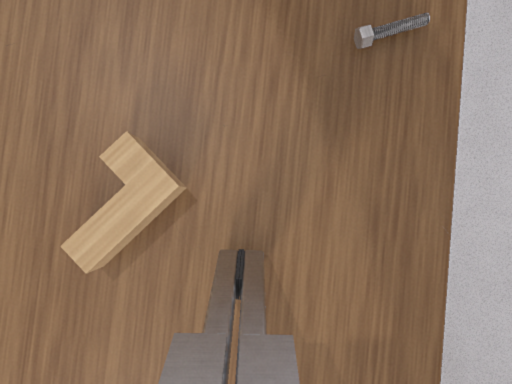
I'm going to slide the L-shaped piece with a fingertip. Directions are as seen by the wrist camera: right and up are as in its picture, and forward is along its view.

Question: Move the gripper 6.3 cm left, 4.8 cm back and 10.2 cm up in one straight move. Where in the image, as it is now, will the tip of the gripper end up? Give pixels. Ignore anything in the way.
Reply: (107, 73)

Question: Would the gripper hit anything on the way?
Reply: No.

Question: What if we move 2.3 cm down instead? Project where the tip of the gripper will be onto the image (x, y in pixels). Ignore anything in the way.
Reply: (241, 293)
